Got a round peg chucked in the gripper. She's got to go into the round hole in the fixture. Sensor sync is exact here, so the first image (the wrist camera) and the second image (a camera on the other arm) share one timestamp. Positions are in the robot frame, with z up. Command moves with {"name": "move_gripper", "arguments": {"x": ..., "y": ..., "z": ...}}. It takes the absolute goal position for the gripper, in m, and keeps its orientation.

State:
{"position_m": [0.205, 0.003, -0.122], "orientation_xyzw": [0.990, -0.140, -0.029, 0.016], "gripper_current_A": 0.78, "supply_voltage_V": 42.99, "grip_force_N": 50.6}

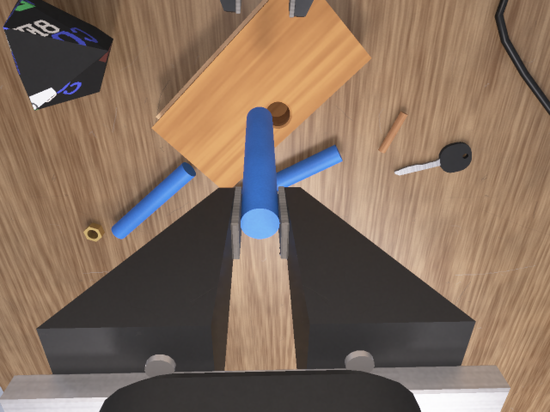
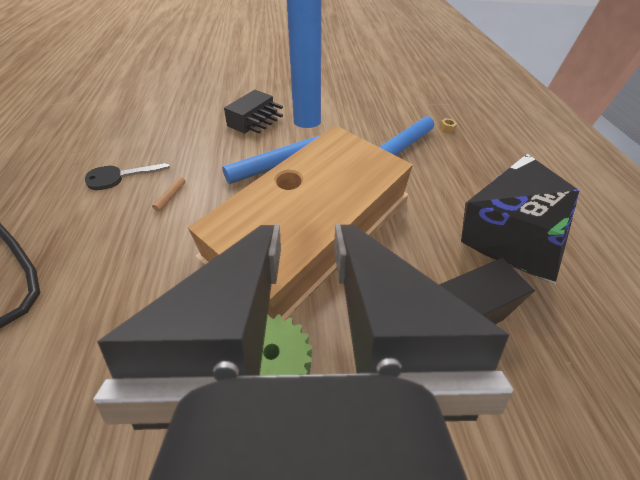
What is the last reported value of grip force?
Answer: 50.6 N
